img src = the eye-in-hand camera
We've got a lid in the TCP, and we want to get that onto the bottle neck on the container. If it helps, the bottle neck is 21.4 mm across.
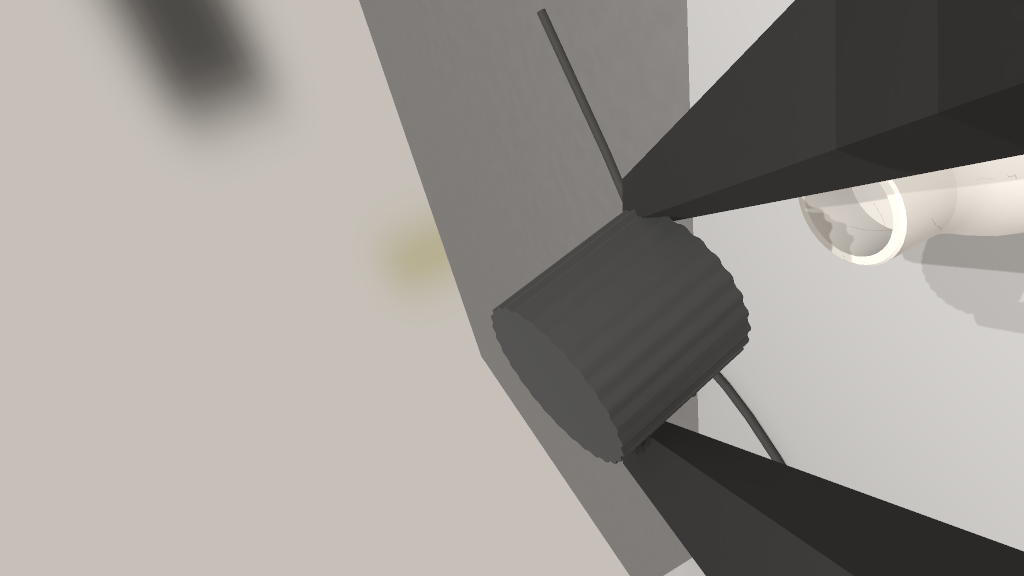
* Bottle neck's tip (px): (845, 207)
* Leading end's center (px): (674, 285)
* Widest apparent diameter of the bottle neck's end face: 127 px
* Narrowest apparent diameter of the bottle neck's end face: 90 px
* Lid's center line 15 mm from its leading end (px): (605, 342)
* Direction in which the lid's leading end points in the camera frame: [0.76, -0.57, 0.29]
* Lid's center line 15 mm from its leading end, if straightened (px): (592, 327)

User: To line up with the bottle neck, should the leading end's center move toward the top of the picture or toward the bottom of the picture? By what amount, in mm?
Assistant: 2 mm down

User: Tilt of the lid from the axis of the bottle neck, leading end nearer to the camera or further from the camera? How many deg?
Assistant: 4° further

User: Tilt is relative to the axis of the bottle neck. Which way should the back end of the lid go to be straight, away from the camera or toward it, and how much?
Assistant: Away from the camera, 4 degrees.

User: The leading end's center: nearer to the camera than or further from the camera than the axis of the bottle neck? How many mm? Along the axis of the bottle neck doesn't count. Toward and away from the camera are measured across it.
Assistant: 2 mm further

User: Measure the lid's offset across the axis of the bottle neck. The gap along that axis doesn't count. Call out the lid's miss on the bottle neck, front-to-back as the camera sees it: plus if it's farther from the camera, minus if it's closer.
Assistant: +2 mm

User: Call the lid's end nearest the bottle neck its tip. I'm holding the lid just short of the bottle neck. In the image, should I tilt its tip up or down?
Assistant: Down

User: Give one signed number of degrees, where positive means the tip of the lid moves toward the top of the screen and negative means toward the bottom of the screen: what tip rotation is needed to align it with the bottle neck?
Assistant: -11
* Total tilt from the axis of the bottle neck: 12°
